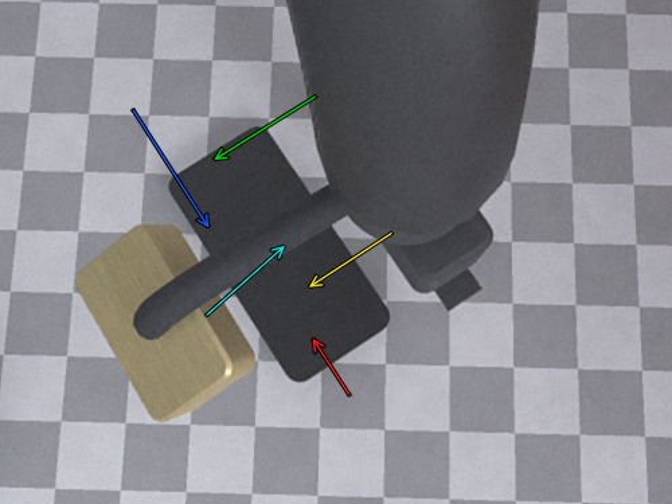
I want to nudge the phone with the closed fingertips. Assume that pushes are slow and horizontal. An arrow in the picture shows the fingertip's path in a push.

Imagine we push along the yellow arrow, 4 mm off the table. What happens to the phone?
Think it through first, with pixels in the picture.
The push goes from [391, 233] to [310, 286].
In the picture, it goes mostly left.
The center of mass is at [278, 251].
The push's line passes below the center of mass.
Pushing left, below the center of mass, turns it clockwise.
Answer: It slides, and turns clockwise by about 20° (seen from above).
